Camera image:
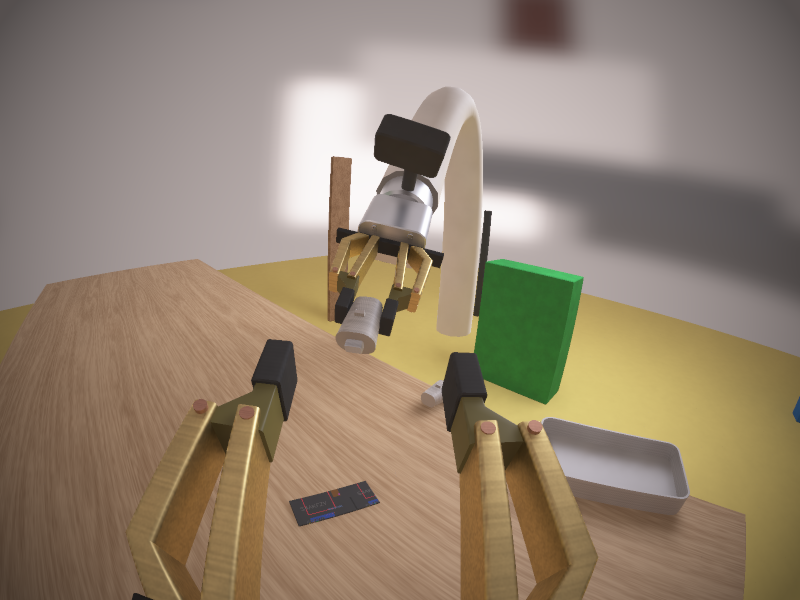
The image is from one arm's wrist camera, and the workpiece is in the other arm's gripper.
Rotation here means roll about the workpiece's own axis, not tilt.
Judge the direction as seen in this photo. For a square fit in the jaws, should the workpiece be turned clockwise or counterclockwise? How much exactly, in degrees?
11.6° clockwise
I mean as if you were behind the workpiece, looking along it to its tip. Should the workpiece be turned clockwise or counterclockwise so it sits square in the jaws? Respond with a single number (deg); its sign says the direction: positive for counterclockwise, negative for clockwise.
11.6
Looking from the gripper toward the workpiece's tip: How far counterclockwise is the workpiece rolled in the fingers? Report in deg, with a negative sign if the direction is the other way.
-11.6
